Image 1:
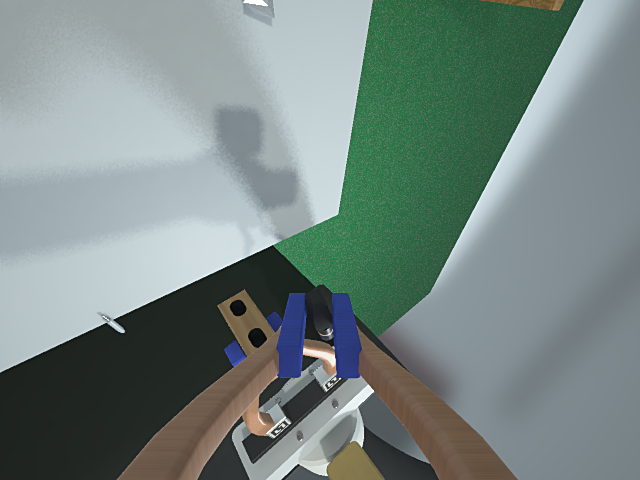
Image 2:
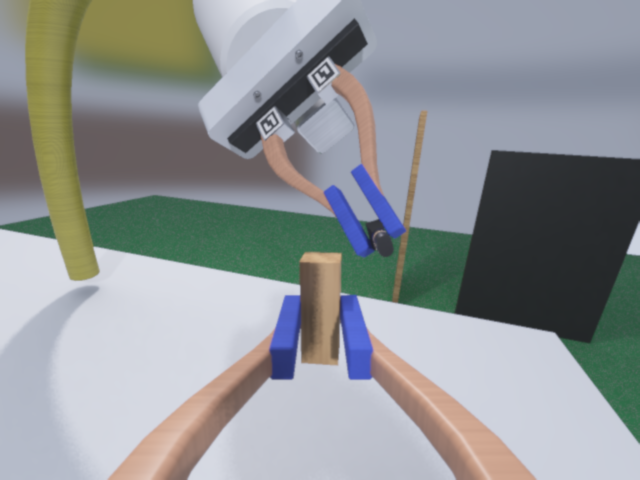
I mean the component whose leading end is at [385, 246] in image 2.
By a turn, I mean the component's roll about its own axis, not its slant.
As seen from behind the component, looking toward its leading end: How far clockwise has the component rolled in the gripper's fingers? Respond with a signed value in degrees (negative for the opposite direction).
-20.4
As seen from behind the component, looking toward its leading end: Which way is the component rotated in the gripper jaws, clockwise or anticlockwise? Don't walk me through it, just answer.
Anticlockwise
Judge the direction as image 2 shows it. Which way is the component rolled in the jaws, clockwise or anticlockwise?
Clockwise
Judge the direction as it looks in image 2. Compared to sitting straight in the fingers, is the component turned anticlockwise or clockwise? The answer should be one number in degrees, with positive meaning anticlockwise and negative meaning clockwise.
-20.4
